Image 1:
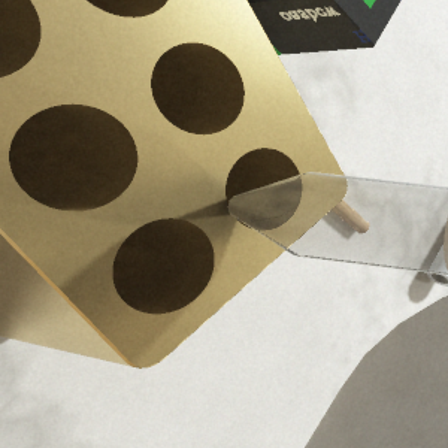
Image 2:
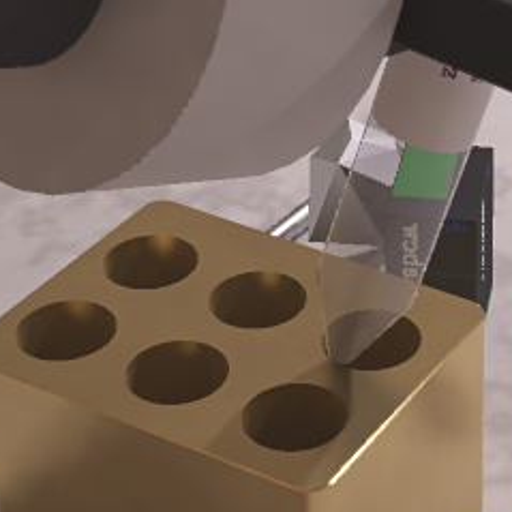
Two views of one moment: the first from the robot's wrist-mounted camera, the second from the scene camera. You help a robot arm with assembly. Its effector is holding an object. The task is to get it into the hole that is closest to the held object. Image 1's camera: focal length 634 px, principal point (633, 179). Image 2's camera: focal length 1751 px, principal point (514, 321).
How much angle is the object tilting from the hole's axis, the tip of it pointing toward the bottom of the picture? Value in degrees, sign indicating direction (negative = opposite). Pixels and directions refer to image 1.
-4
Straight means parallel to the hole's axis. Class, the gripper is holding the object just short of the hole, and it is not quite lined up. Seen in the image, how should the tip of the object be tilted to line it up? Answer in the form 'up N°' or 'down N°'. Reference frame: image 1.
down 4°
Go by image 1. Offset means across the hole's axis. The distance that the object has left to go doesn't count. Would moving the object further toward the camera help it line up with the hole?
No
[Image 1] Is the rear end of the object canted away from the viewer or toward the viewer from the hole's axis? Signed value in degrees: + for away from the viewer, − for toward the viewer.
18
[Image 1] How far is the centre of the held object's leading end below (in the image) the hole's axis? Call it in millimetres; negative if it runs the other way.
4.6
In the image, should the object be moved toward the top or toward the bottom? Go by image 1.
Top
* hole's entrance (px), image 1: (266, 189)
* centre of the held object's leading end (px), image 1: (235, 205)
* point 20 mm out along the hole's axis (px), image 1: (320, 191)
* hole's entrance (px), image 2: (371, 339)
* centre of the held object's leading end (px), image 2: (339, 356)
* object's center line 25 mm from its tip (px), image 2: (373, 262)
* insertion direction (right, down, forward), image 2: [-0.02, 0.80, 0.60]
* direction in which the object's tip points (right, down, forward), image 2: [-0.33, 0.79, 0.52]
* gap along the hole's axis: 1.0 mm
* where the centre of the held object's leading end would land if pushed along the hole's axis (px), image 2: (340, 360)
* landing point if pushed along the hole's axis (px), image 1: (233, 205)
